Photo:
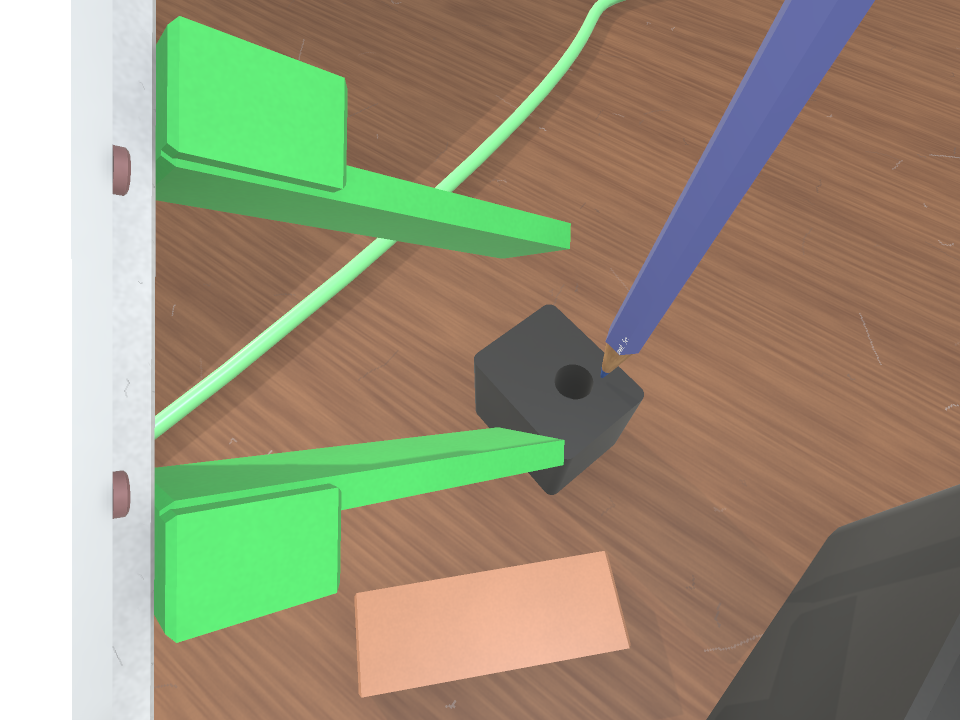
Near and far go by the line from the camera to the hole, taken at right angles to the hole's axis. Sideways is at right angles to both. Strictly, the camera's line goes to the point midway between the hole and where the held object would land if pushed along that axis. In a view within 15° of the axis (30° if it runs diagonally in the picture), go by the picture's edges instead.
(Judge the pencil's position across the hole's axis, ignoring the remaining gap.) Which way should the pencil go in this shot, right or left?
It should go left.

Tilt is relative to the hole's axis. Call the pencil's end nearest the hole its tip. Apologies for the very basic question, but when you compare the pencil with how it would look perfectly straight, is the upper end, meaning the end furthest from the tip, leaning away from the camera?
Yes

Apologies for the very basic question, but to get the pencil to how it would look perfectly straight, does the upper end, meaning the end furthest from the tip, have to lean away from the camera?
No

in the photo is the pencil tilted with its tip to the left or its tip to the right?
left

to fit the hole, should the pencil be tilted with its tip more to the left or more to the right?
right

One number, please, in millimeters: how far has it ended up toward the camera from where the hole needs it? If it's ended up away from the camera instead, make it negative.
-4.0 mm
